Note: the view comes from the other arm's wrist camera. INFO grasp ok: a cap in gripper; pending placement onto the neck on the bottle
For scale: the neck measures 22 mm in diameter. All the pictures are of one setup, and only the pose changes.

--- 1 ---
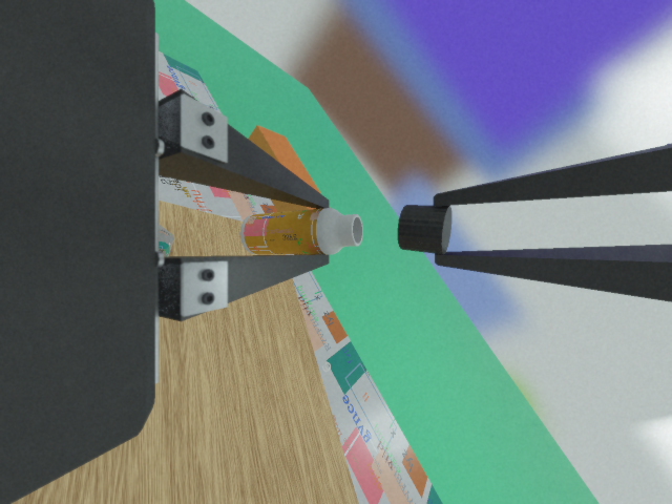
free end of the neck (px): (357,230)
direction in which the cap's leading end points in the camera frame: [-0.84, -0.13, 0.53]

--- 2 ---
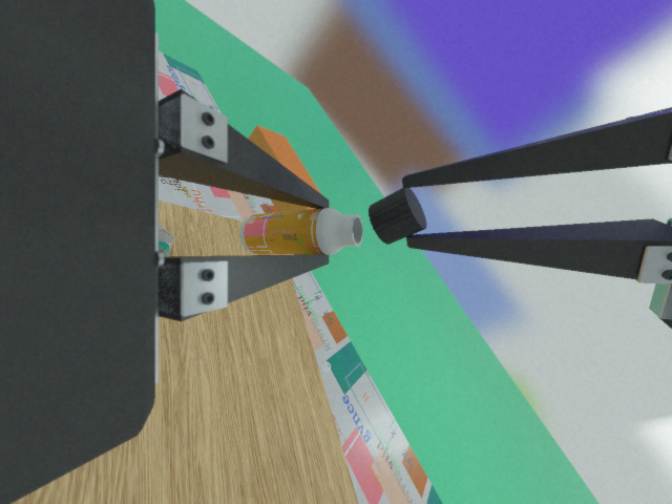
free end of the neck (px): (357,230)
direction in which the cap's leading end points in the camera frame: [-0.77, 0.35, 0.54]

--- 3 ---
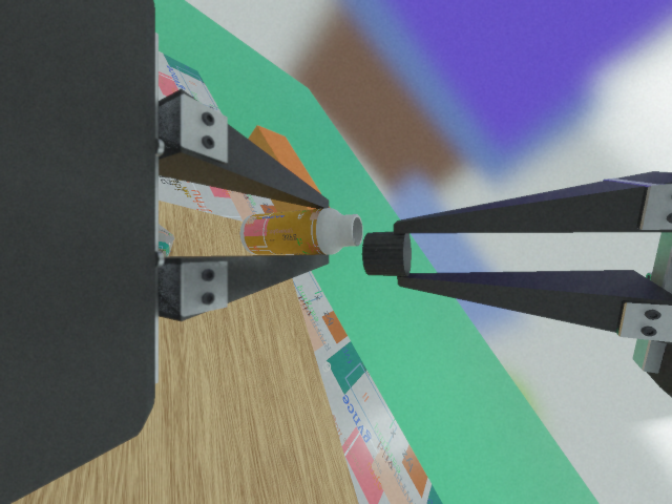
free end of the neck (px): (357,230)
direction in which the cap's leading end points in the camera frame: [-0.90, 0.01, 0.43]

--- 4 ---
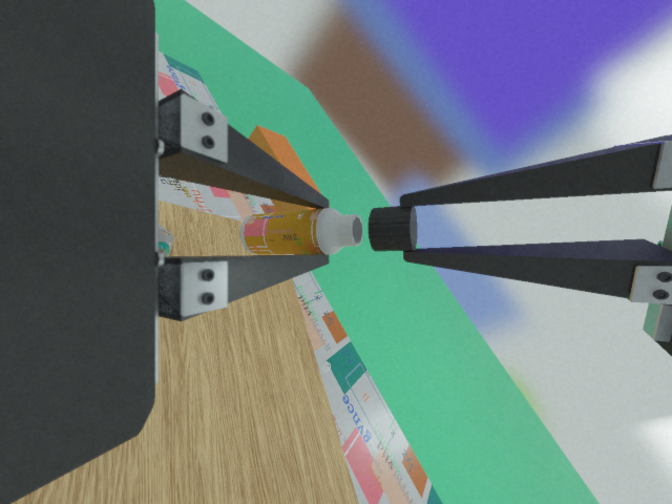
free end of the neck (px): (357,230)
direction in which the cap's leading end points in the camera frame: [-0.90, 0.00, 0.43]
